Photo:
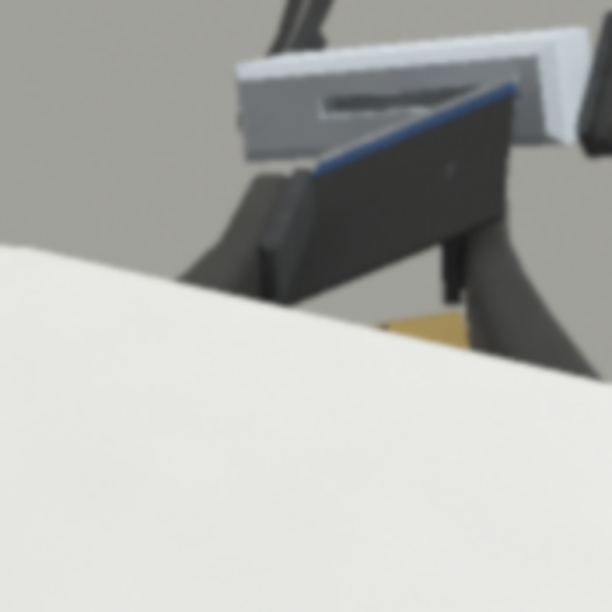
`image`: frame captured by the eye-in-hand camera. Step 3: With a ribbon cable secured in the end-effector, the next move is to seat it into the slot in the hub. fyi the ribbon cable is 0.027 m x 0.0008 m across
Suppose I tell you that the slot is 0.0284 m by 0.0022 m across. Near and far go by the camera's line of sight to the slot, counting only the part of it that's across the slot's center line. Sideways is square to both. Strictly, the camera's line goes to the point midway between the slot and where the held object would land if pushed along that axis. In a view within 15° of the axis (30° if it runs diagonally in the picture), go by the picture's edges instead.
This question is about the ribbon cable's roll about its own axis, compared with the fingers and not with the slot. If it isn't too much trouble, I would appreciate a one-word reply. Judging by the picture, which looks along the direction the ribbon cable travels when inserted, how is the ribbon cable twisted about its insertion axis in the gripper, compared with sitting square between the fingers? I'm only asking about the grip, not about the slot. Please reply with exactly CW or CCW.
CCW
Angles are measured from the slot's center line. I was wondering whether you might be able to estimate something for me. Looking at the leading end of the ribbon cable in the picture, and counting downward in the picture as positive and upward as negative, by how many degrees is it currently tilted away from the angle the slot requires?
-12°
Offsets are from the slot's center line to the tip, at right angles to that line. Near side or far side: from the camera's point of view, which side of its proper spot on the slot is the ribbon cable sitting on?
Near side
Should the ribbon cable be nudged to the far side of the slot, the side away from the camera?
Yes
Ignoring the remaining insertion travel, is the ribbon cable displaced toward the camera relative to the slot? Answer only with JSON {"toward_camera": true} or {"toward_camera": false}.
{"toward_camera": true}
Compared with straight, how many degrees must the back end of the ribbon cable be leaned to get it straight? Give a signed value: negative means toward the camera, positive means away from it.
+16°
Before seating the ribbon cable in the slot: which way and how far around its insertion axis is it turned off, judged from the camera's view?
counterclockwise 16°
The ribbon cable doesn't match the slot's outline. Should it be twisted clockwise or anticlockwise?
clockwise
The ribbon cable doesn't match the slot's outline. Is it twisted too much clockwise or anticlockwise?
anticlockwise
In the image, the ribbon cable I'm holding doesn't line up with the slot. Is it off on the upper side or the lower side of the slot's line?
lower
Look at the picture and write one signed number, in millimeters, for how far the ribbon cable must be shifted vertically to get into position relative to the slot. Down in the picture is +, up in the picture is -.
-2 mm
